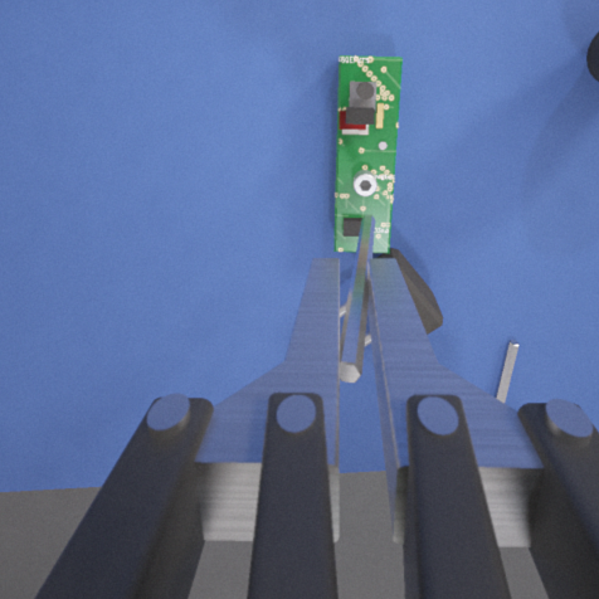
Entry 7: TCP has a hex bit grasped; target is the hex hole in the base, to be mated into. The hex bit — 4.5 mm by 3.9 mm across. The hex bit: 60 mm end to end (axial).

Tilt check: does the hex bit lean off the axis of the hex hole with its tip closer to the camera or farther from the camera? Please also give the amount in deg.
farther, 2°

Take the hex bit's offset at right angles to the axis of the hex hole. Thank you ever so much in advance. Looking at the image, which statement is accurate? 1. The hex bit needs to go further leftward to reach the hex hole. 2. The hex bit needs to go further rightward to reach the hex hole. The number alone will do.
2

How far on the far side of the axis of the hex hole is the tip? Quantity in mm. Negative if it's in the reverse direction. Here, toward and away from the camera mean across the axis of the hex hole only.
5.1

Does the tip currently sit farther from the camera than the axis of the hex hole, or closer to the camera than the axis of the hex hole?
farther

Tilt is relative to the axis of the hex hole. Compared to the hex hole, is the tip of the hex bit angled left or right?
Right.

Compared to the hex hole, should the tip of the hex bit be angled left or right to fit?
Left.

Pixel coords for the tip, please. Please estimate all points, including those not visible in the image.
(368, 219)

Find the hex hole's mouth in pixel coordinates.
(365, 185)

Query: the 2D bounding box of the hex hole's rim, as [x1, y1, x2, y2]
[359, 180, 371, 191]

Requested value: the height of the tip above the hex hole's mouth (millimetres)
18.6 mm

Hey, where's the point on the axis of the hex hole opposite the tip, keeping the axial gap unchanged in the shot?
(369, 205)

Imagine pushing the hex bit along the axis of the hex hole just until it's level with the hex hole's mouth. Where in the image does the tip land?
(364, 198)
